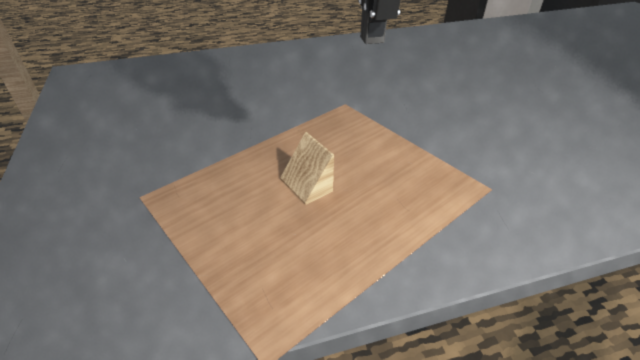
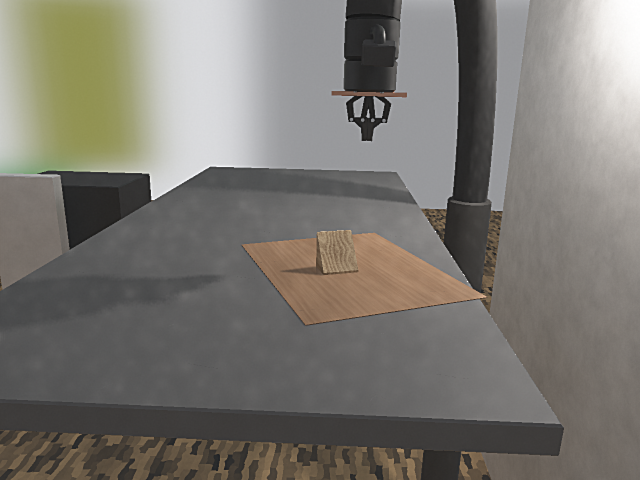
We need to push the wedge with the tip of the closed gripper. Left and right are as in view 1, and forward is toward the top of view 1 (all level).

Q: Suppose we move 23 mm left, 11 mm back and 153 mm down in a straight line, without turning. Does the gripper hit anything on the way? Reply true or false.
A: true
